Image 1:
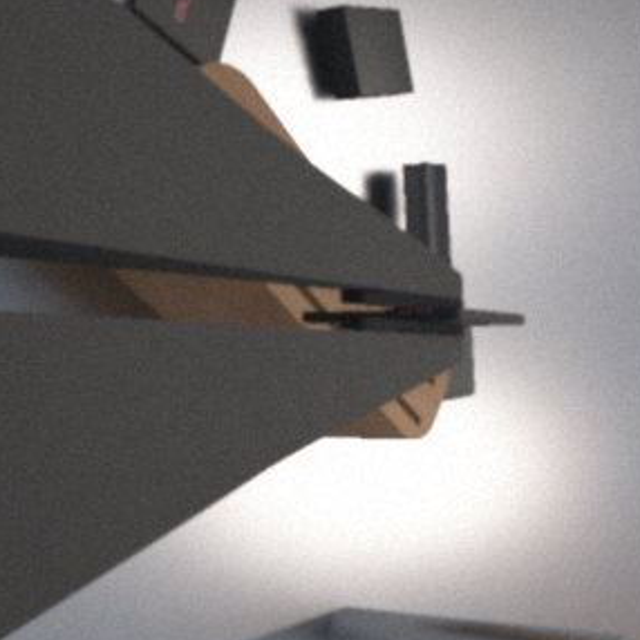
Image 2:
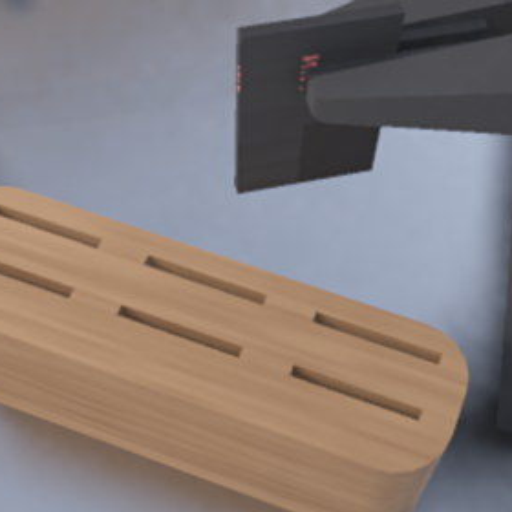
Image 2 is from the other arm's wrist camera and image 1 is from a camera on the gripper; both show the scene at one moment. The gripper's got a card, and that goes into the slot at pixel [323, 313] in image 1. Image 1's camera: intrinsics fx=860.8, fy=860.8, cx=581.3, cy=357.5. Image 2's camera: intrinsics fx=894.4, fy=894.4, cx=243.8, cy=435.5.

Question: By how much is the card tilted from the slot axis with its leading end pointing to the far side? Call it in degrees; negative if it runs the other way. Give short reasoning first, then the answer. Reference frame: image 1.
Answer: If it were straight, the card would be seen about 53° from end-on
It's seen about 52° from end-on
Its tail end leans 53 - 52 = 1° to the near side, so its leading end points to the far side
=> 1
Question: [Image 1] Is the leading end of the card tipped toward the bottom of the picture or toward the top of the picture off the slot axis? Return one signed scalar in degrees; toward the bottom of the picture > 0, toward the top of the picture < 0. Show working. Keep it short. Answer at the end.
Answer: Leading end at [344, 320]
30 mm back along its center line: [484, 317]
If it were straight, that would be at [485, 313]
The difference has a component of 3.7 px toward the bottom of the picture
At about 5.69 px/mm, that's 3.7 / 5.69 = 0.7 mm
Its tail end leans asin(0.7 / 30) = 1° that way, so its leading end points toward the top of the picture
=> -1
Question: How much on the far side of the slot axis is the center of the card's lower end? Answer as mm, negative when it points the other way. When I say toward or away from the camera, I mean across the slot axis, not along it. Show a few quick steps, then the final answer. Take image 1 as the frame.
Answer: Image 1: leading end at [344, 320], slot at [323, 313]
Image 2: leading end at [303, 178], slot at [204, 279]
Let g be the gap along the axis, d the offset away from image 1's camera, and s the offset downward in image 1
s ≈ 1.6 mm
In image 1 it looks 3.7 mm out along the axis: 0.79 g + 0.62 d = 3.7
In image 2 it looks 17.9 mm across the axis (right is positive): -0.97 d - 0.25 s = 17.9
Solving: g = 19.5 mm, d = -18.9 mm
=> -18.9
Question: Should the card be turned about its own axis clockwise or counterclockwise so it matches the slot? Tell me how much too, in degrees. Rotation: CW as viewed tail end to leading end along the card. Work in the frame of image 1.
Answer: 35° clockwise
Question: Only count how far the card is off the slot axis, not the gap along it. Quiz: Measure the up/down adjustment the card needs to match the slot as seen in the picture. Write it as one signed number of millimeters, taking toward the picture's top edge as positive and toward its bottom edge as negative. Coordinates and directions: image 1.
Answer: +1.6 mm
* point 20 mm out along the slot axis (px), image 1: [402, 309]
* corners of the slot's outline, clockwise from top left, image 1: [294, 272], [354, 341], [350, 350], [289, 281]
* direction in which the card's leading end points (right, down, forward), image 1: [-0.92, 0.00, 0.38]
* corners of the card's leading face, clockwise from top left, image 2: [234, 185], [368, 162], [372, 171], [237, 195]
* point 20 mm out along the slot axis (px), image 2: [201, 210]
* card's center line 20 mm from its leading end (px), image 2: [314, 86]
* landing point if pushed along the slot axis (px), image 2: [296, 247]
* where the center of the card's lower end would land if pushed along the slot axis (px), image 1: [262, 324]
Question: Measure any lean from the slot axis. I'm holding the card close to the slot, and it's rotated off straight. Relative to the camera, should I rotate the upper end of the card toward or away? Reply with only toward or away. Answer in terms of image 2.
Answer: toward
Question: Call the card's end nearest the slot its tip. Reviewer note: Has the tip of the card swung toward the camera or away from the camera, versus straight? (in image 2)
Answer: The tip has swung 2° toward the camera.
